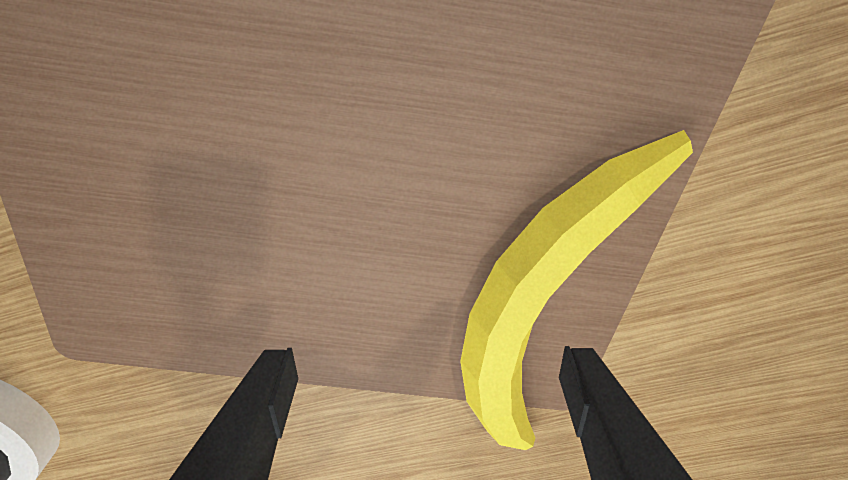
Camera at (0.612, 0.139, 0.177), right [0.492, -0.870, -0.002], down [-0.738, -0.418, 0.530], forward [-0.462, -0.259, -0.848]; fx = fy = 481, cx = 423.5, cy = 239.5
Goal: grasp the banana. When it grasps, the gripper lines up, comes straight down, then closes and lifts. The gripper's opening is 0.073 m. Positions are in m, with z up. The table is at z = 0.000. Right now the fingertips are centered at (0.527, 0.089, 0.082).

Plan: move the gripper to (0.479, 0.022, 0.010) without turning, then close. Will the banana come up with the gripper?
Yes.

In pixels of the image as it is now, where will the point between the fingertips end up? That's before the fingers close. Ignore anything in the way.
(498, 361)

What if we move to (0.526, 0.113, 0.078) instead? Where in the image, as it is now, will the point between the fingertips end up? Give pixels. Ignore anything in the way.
(350, 324)

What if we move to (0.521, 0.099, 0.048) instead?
(393, 287)

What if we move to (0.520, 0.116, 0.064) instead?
(337, 299)
